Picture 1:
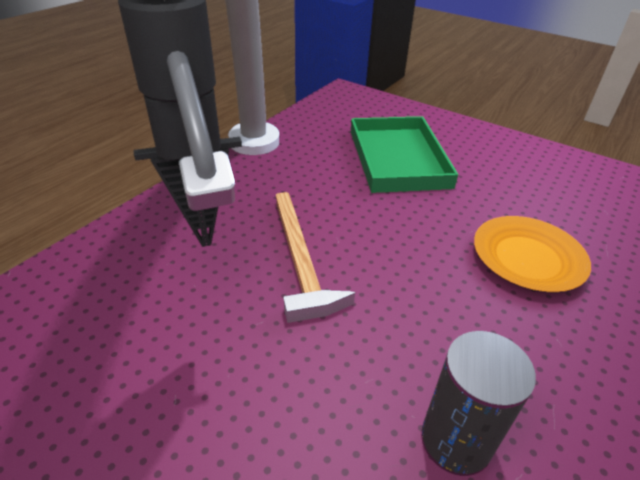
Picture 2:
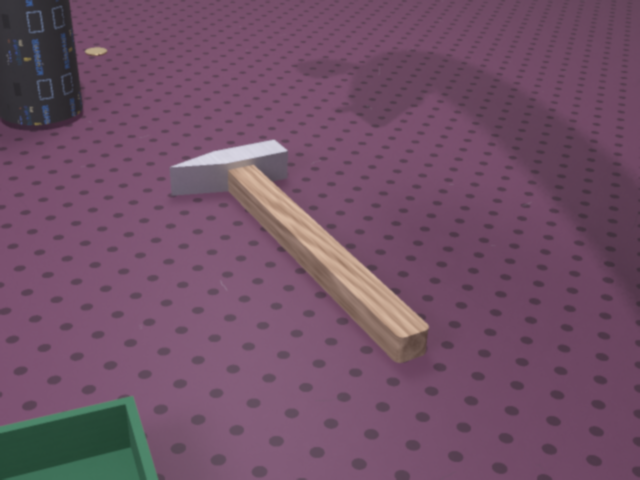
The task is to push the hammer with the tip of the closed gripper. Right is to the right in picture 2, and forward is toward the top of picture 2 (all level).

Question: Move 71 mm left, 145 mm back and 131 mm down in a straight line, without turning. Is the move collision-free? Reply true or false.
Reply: false
